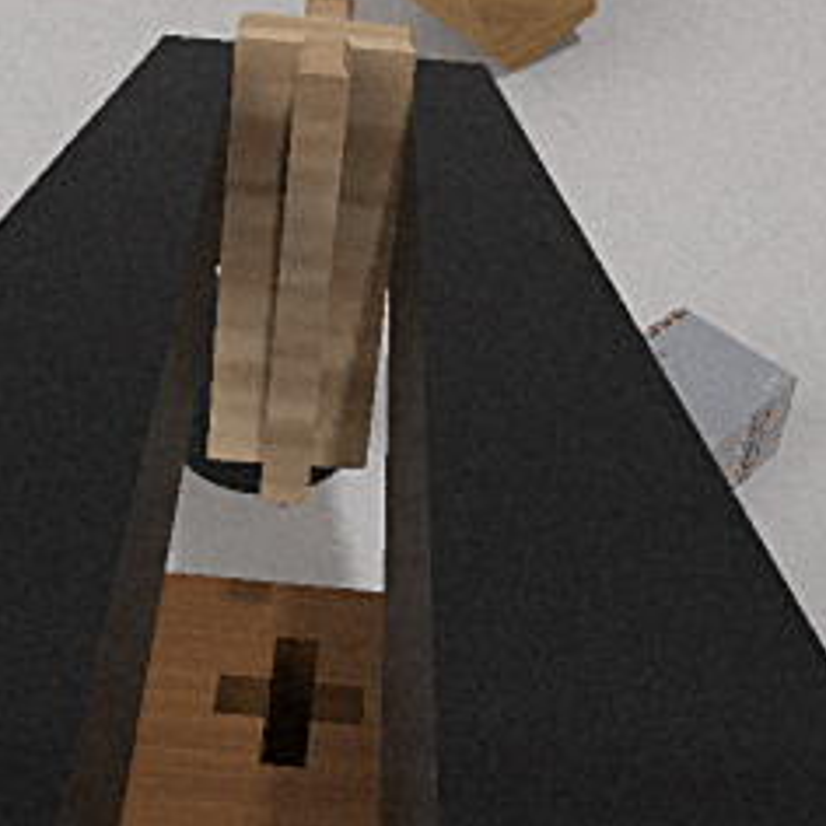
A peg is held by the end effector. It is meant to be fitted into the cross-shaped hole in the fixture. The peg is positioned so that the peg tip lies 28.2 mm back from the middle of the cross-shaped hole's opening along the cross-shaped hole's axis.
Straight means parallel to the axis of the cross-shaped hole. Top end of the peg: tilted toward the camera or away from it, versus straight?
Away

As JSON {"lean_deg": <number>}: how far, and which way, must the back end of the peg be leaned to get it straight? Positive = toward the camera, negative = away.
{"lean_deg": 3}

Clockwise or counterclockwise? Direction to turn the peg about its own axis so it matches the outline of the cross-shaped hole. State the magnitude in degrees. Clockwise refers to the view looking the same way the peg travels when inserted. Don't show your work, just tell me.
clockwise, 2 degrees

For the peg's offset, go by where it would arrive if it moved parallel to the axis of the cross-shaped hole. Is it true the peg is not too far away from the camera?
No

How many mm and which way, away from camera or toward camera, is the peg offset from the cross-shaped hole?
2.2 mm away from the camera.

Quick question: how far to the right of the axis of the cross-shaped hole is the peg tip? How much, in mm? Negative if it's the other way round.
-2.3

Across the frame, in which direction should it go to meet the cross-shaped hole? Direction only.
right
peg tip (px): [287, 454]
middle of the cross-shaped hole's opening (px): [290, 699]
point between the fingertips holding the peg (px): [317, 139]
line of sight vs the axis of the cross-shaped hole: 38 degrees
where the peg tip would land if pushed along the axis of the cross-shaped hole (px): [267, 677]
